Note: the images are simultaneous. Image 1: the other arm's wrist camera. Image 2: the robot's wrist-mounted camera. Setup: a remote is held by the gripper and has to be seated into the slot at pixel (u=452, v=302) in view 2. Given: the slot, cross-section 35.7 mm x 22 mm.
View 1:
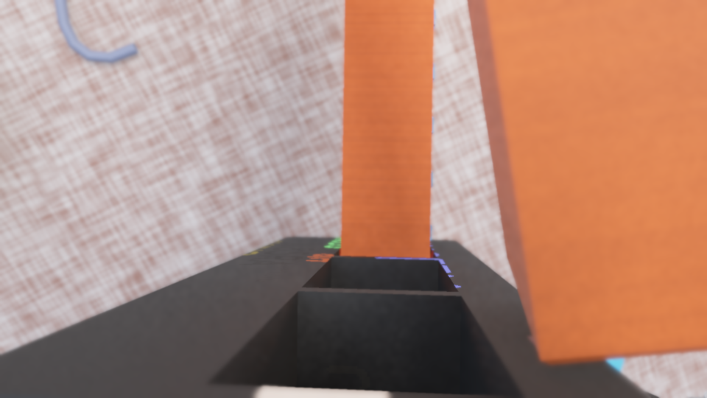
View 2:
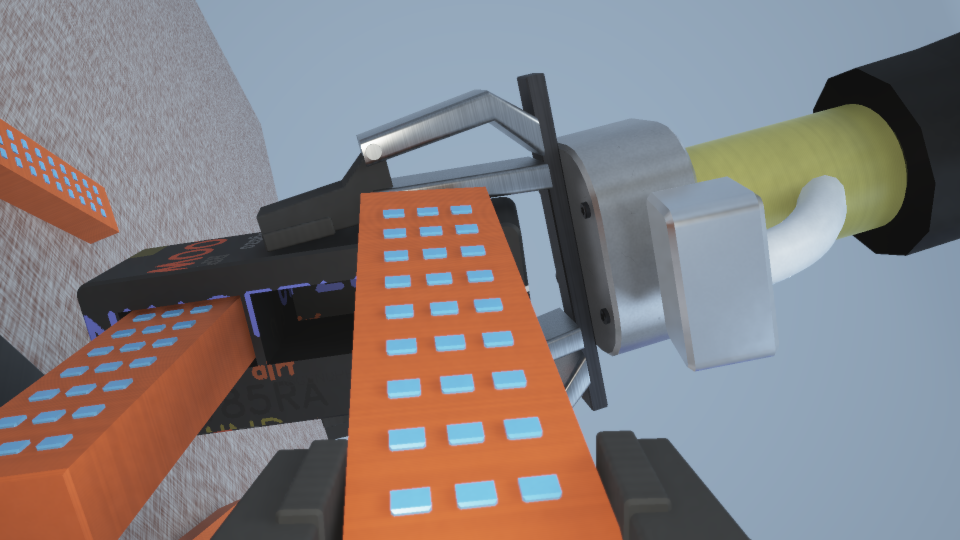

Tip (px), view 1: [614, 291]
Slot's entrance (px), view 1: [373, 326]
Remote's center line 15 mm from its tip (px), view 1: [595, 149]
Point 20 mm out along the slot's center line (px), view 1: [376, 129]
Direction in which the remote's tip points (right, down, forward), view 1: [0.18, 0.98, 0.11]
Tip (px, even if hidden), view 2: [425, 222]
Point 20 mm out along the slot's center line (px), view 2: [448, 328]
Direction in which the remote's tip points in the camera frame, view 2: [-0.13, -0.44, 0.89]
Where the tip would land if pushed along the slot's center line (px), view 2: [426, 219]
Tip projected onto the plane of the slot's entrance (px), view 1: [613, 326]
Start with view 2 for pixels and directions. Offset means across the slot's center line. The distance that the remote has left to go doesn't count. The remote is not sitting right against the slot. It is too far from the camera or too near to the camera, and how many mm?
Too near to the camera, by 22.1 mm.
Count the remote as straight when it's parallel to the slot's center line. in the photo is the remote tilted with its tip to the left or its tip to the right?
left
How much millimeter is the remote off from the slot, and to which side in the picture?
12.2 mm to the left
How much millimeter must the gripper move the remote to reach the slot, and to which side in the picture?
12.2 mm to the right
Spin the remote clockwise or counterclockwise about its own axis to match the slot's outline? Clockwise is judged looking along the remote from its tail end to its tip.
Counterclockwise
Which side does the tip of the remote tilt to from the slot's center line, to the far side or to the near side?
Near side
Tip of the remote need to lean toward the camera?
No
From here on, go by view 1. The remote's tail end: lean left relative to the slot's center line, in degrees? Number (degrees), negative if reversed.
9
